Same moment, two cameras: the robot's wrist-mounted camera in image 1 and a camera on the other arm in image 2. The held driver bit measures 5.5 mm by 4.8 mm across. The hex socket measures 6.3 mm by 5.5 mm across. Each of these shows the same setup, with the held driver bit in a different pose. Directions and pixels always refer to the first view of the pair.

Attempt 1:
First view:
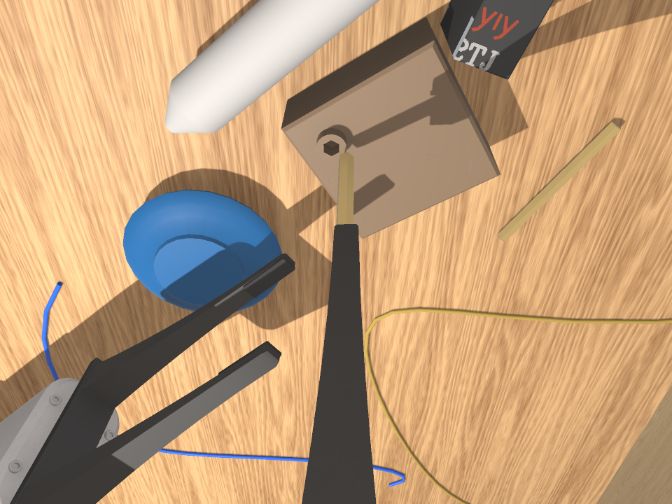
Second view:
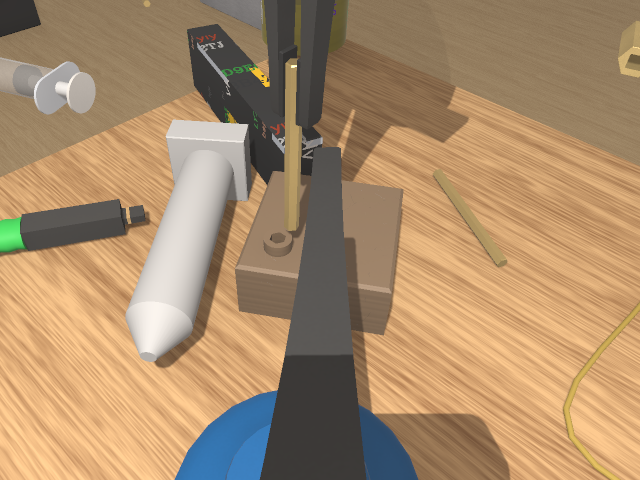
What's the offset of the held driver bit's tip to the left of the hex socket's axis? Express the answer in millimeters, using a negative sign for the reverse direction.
-5
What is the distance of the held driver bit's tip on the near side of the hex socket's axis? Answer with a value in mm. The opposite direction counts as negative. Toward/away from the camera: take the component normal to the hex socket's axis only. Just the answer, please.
-2
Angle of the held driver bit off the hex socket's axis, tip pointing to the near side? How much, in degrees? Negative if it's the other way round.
1
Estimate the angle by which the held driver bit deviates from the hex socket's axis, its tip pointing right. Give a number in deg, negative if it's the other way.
0
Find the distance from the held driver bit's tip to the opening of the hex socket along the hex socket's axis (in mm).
3

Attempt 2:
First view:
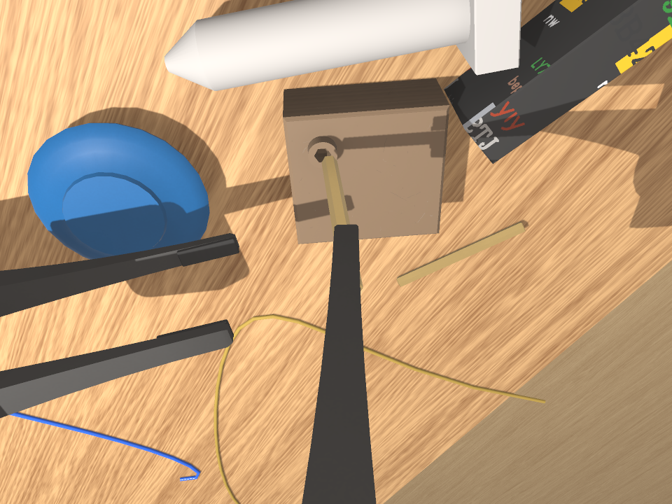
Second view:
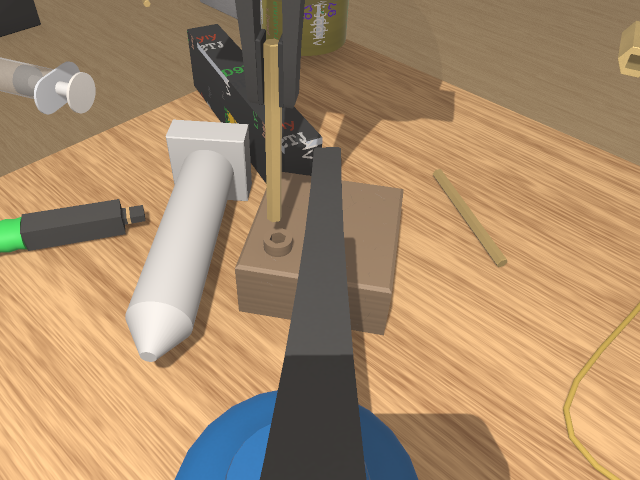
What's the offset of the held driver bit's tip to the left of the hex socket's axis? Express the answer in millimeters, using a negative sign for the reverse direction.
-2
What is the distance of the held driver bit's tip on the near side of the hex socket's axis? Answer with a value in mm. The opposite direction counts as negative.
2
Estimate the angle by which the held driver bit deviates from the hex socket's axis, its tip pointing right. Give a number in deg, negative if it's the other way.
-2
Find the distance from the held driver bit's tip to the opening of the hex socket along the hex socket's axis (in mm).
8

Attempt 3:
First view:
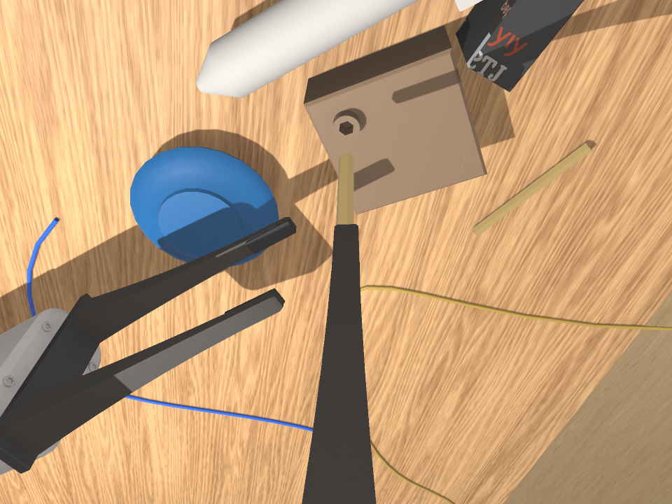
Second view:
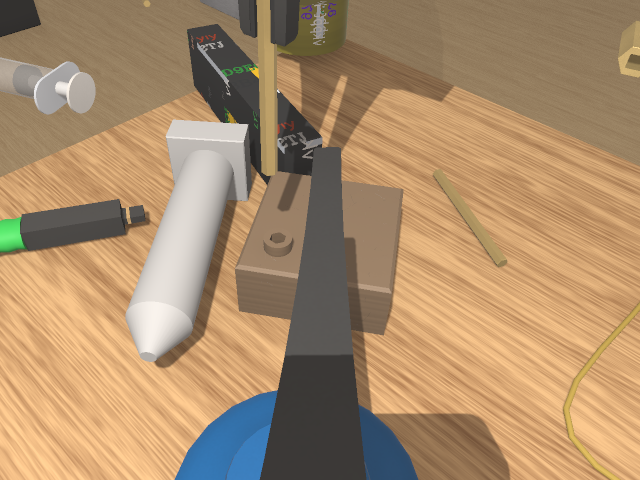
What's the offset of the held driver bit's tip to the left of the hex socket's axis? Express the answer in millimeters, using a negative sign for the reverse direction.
-1
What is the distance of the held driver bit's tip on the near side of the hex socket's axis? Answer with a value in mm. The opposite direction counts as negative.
3
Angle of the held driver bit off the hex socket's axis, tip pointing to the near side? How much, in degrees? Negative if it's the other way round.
0
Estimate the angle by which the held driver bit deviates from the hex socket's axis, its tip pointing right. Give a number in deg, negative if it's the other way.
-1
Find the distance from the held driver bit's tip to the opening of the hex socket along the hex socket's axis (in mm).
29

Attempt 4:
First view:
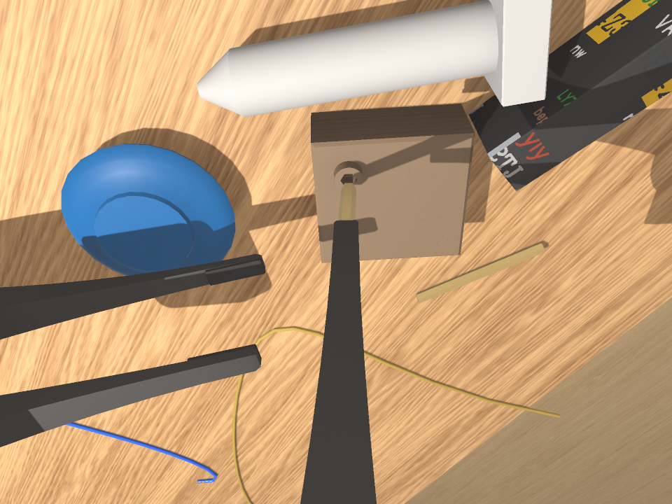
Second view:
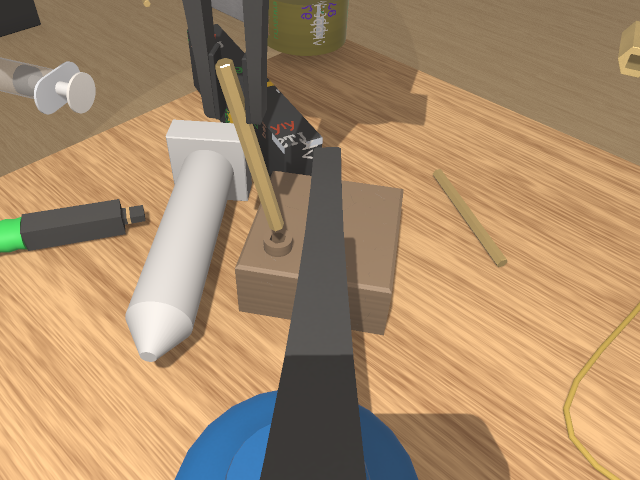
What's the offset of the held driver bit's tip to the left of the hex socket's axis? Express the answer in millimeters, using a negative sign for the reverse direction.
0
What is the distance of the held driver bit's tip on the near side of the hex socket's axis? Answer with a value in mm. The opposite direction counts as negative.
0
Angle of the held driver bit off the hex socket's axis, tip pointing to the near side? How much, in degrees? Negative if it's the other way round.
-12
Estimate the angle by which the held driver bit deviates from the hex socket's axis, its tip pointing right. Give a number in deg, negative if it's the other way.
3
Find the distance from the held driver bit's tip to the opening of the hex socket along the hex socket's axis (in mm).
6
